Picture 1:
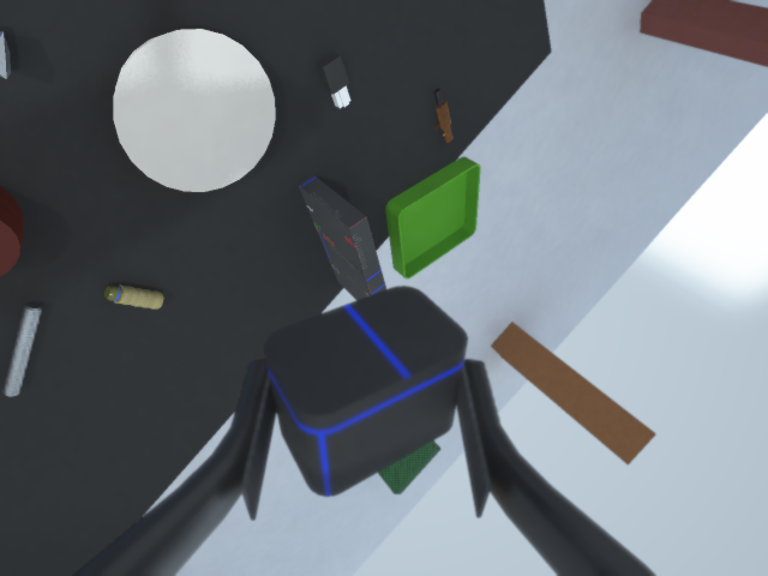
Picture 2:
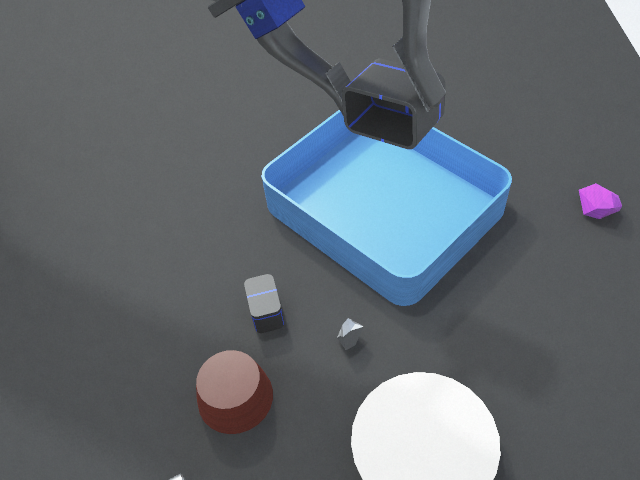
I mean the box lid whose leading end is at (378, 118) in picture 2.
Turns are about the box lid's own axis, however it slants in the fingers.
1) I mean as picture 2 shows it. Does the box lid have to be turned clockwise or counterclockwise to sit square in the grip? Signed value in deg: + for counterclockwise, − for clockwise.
31
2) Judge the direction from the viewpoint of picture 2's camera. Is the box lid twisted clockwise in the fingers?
yes
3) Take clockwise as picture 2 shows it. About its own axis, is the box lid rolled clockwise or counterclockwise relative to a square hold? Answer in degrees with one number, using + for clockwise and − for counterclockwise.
31
